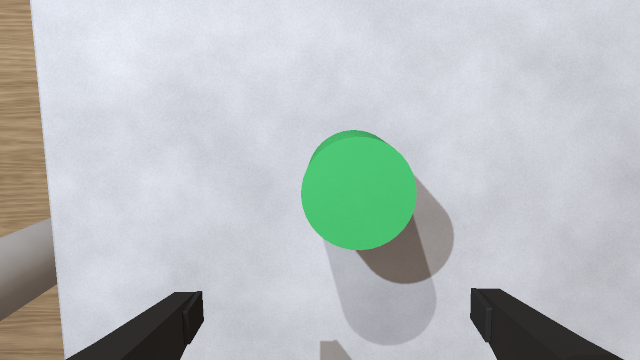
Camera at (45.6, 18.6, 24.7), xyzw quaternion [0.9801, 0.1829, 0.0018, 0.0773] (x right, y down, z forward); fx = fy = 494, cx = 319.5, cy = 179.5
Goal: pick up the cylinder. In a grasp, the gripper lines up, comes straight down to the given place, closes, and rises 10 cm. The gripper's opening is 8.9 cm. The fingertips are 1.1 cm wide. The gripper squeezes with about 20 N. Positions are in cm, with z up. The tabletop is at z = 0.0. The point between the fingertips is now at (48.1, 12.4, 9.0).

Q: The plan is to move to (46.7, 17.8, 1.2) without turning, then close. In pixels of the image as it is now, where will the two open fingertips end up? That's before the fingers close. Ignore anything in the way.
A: (254, 128) and (442, 125)

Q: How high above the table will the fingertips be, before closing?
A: 1.2 cm

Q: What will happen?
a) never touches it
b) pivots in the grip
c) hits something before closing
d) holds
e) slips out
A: e
